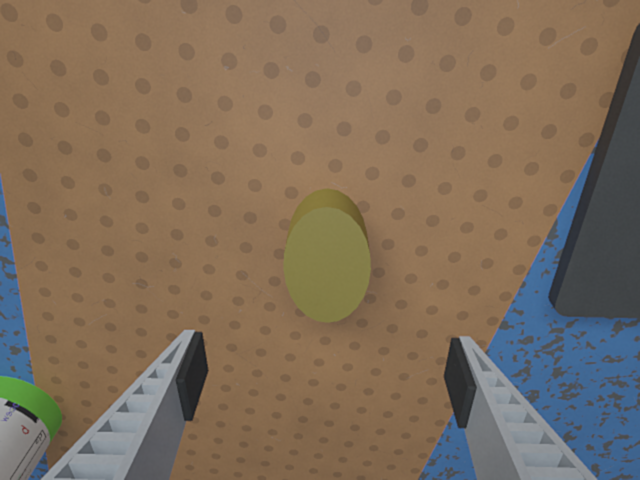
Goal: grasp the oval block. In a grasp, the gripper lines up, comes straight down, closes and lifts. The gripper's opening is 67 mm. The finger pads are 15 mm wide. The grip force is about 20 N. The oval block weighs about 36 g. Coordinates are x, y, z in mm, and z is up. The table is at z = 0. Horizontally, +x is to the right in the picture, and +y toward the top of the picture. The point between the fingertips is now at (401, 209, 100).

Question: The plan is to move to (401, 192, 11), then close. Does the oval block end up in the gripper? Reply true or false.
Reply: true
